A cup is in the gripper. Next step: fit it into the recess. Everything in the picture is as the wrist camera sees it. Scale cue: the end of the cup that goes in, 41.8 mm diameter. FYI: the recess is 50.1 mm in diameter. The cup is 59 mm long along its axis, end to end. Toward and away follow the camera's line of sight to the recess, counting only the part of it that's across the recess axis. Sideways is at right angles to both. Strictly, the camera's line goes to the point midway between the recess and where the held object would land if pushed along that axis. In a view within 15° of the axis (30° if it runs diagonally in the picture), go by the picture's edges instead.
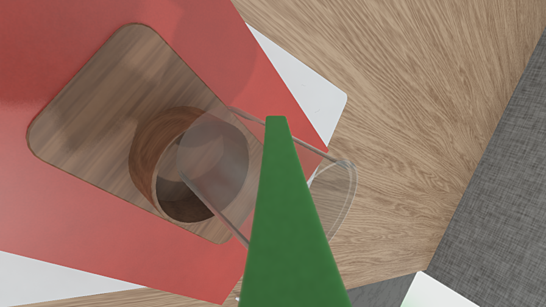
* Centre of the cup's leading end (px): [217, 148]
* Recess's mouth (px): [207, 175]
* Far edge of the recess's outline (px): [237, 194]
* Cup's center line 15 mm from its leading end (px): [238, 164]
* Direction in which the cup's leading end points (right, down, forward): [-0.68, -0.44, 0.58]
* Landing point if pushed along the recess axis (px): [214, 146]
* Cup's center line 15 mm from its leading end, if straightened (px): [237, 160]
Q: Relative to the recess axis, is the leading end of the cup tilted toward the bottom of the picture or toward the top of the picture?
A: Up
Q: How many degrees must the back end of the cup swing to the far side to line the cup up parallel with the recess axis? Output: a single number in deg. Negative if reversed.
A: -6
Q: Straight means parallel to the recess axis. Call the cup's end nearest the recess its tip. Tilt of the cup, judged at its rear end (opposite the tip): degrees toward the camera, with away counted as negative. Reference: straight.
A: -6°
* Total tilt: 7 degrees
